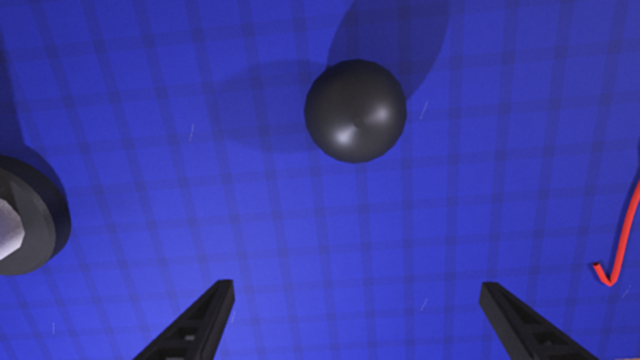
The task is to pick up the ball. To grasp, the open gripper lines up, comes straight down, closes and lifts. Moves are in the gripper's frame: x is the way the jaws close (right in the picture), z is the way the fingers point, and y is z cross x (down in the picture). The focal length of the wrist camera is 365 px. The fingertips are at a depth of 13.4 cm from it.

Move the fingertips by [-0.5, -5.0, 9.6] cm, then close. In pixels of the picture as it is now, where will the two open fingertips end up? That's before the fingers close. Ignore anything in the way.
[258, 110] and [417, 110]

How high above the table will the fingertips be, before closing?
3.5 cm

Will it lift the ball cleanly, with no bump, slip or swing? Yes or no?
Yes
